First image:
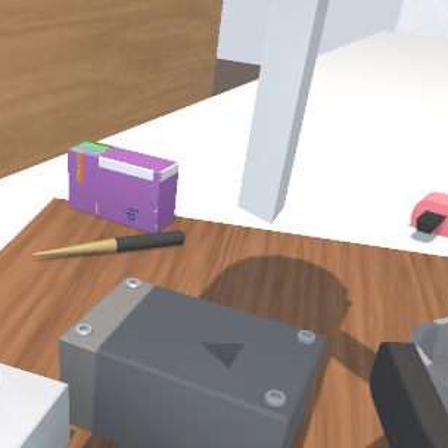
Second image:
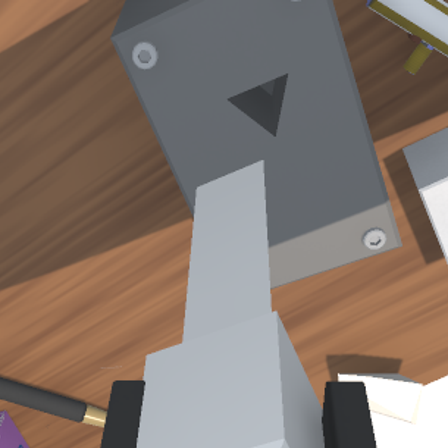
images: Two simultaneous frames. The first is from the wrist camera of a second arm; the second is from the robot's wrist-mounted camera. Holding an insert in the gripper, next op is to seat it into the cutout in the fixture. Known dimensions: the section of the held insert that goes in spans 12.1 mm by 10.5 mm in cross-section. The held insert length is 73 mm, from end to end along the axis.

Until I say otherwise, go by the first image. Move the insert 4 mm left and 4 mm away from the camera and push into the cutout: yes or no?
No. That move goes the wrong way. Move the insert 4 mm left and 4 mm toward the camera. Then slide it straight in.
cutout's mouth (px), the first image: (224, 351)
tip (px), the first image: (264, 212)
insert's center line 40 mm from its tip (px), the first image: (299, 32)
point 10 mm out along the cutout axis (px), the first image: (229, 322)
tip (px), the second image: (237, 191)
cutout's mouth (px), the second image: (263, 103)
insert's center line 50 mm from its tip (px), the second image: (236, 377)
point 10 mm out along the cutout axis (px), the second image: (264, 122)
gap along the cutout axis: 42 mm
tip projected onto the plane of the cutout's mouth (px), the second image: (237, 101)
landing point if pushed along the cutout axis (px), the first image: (237, 345)
